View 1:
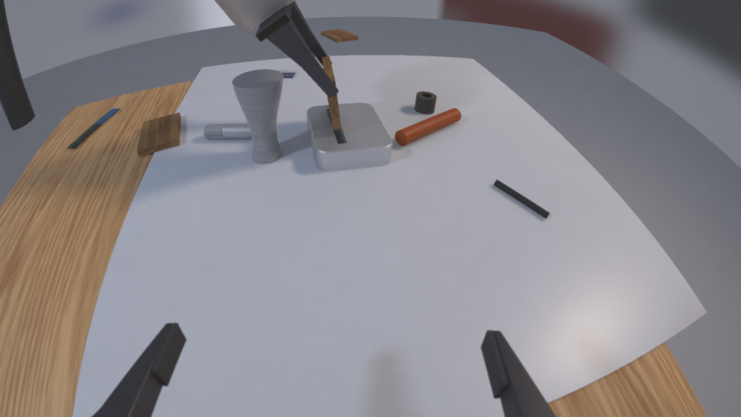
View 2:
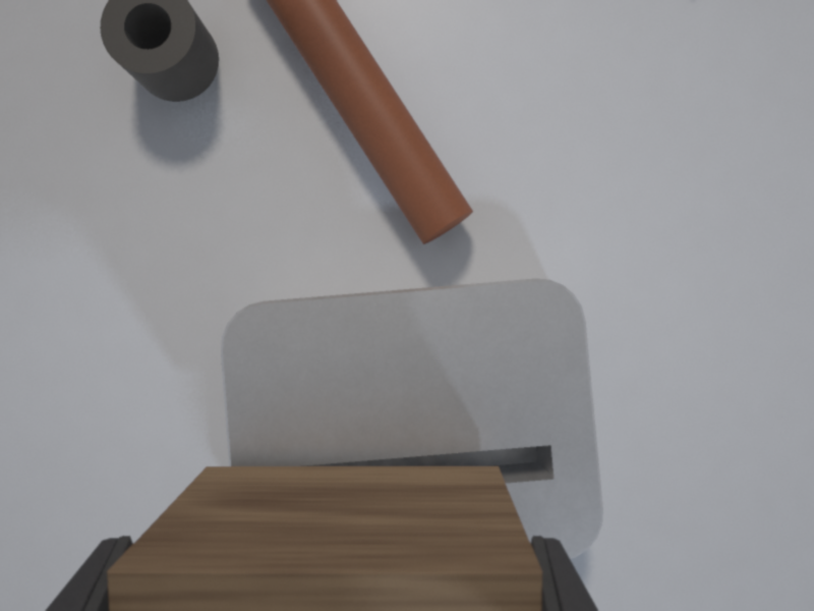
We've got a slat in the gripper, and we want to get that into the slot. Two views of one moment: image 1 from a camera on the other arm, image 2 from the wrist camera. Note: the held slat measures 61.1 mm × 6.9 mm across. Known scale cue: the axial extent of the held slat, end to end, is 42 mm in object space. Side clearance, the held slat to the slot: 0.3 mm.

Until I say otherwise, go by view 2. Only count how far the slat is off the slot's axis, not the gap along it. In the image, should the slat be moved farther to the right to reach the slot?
Yes

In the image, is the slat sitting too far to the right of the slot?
No

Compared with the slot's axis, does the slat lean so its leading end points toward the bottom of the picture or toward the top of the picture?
Up

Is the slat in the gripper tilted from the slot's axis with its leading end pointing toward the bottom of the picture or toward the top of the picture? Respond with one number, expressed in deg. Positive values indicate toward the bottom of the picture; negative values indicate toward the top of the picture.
-7

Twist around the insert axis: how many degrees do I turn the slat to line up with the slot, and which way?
5°, counterclockwise

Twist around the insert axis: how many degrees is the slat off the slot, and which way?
5°, clockwise

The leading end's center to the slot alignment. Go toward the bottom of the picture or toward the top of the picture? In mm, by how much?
0.5 mm up

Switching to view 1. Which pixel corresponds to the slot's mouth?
(335, 124)

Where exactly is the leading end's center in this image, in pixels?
(333, 112)

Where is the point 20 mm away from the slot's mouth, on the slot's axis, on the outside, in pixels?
(335, 103)

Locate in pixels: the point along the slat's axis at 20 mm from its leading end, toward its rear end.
(331, 92)

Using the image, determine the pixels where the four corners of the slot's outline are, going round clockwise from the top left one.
(326, 109), (334, 108), (347, 143), (337, 144)

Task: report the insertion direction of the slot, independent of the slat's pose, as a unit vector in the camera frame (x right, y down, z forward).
[-0.05, 0.74, 0.68]

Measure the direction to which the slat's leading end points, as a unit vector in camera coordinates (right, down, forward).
[0.07, 0.72, 0.69]

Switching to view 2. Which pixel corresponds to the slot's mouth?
(412, 474)

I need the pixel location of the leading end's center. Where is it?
(352, 482)

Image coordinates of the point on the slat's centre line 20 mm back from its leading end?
(342, 524)

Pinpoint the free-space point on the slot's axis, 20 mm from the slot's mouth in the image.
(413, 500)

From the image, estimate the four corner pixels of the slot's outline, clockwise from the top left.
(270, 468), (551, 445), (554, 479), (272, 503)

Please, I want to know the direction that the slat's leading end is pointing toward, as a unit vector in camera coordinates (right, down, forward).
[0.00, -0.09, 1.00]

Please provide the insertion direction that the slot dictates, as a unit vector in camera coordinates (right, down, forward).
[0.00, 0.03, 1.00]

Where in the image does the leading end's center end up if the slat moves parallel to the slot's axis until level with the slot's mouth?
(354, 476)

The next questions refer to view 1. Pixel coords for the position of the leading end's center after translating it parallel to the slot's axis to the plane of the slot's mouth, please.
(333, 117)

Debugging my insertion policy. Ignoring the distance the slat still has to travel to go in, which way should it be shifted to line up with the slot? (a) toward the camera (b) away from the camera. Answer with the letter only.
a

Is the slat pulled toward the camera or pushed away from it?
pushed

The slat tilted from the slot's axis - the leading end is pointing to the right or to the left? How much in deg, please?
7° right

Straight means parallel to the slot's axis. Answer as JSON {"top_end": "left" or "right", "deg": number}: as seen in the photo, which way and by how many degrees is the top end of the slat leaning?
{"top_end": "left", "deg": 7}
